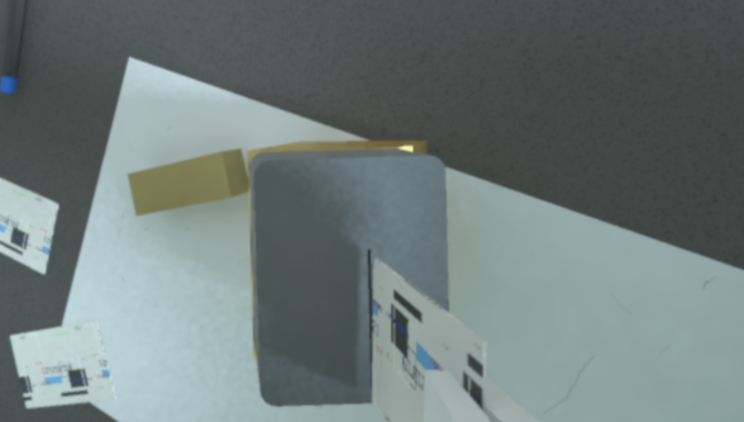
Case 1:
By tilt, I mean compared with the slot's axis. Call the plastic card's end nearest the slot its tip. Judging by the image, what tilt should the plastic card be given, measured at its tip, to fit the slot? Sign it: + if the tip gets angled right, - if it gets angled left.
3°
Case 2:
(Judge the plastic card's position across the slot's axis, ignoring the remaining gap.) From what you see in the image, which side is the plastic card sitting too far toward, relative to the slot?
The left
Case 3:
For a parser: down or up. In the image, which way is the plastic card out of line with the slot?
down
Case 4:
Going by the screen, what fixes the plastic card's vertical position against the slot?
Bring it higher
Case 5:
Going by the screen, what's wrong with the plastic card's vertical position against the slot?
It's low
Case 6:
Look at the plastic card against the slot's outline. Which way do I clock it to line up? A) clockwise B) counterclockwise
B
